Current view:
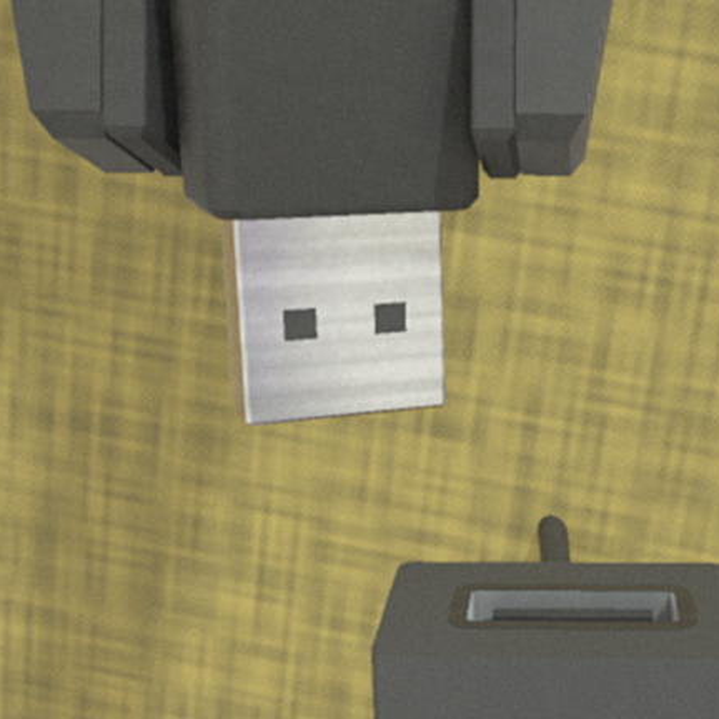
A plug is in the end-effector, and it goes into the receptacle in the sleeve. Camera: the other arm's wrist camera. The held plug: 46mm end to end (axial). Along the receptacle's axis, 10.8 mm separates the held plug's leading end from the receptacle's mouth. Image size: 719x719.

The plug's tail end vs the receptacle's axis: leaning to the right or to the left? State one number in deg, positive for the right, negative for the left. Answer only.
0.0
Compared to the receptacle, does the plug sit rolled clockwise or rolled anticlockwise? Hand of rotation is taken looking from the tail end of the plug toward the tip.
Anticlockwise
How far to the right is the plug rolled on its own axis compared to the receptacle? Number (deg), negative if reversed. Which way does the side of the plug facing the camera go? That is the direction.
23.5
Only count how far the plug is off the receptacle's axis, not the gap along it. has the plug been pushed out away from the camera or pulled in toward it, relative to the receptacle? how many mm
pushed out away from the camera, 5.7 mm
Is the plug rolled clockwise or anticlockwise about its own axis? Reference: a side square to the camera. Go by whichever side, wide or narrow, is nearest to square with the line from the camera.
Anticlockwise
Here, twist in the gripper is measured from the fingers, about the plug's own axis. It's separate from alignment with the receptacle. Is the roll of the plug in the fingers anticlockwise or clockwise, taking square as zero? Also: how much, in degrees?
Anticlockwise, 23.5°
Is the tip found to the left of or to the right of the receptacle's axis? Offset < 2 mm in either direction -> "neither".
Left
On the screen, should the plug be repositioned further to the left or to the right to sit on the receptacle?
It should be repositioned further to the right.
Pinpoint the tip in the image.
(339, 408)
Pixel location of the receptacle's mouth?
(572, 606)
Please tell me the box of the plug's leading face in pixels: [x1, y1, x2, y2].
[231, 390, 447, 427]
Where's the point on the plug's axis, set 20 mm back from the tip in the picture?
(324, 61)
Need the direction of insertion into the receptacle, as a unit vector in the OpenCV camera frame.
[-0.01, 0.95, 0.30]
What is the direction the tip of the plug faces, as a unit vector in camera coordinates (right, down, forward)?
[-0.01, 0.95, 0.30]
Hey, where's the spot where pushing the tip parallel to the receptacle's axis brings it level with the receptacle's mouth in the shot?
(347, 576)
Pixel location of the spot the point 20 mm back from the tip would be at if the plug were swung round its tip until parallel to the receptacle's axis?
(324, 61)
